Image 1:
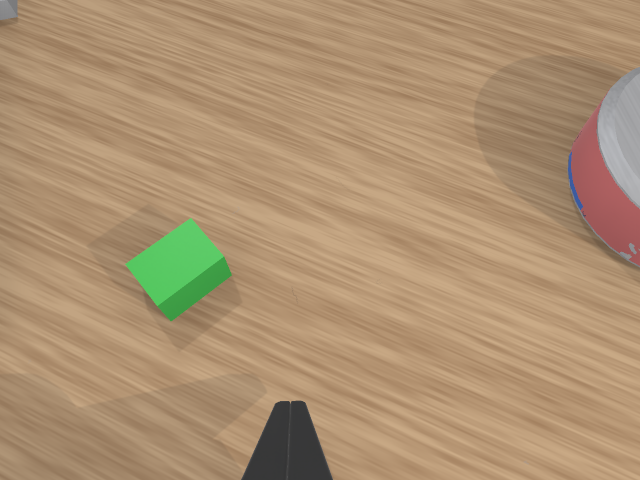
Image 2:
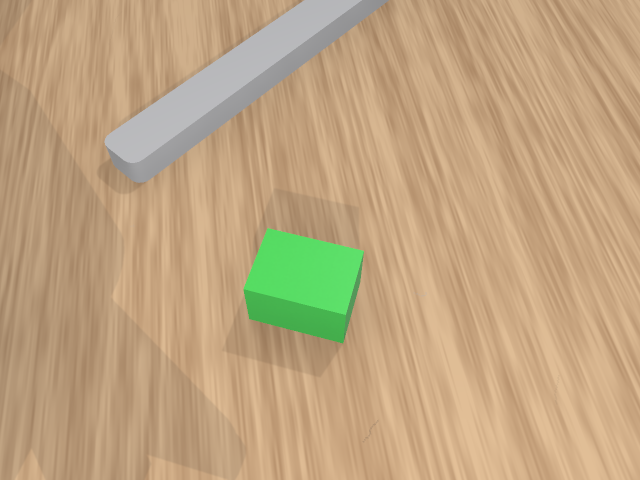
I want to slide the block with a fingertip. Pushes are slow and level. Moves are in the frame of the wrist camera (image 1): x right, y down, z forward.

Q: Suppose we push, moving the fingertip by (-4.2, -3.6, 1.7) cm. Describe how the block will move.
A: It slides, and turns clockwise by about 20° (seen from above).
